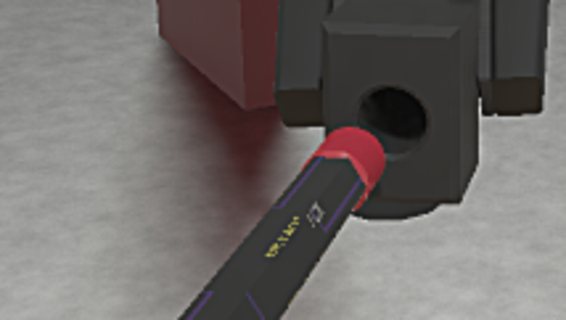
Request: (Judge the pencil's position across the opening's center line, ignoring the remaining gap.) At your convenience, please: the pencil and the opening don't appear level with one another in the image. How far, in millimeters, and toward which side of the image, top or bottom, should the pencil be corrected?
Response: Toward the top, 4 mm

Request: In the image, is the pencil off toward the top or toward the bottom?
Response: Bottom

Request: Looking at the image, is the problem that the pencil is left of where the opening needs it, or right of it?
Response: It's left of it.
